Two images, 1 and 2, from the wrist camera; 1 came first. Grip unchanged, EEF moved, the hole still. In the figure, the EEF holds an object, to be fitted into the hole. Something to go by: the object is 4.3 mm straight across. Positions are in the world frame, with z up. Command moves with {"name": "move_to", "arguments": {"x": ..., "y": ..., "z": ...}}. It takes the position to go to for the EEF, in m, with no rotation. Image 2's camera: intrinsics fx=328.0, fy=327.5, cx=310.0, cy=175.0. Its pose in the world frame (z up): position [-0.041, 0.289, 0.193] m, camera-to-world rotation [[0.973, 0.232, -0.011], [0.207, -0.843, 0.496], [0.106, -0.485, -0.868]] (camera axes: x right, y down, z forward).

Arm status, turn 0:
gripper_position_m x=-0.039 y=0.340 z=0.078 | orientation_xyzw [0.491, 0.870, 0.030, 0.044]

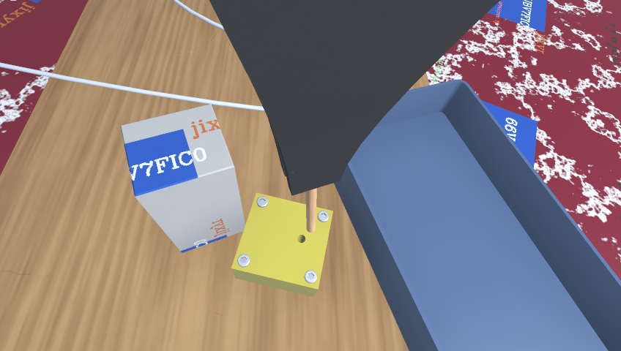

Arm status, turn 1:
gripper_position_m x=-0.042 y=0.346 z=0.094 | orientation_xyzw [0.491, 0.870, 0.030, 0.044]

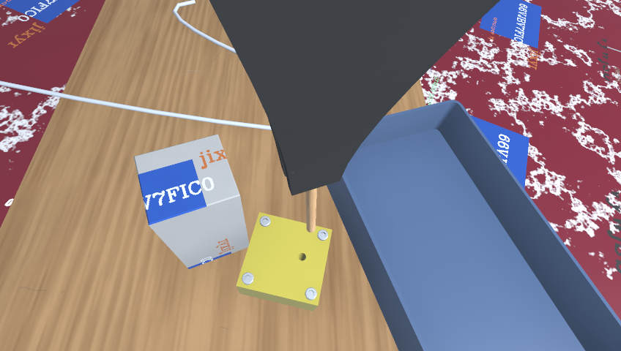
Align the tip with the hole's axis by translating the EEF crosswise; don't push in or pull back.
{"name": "move_to", "arguments": {"x": -0.042, "y": 0.346, "z": 0.094}}

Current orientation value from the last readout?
[0.491, 0.870, 0.030, 0.044]

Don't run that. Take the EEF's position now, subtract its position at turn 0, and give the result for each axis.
x=-0.003 y=0.006 z=0.016
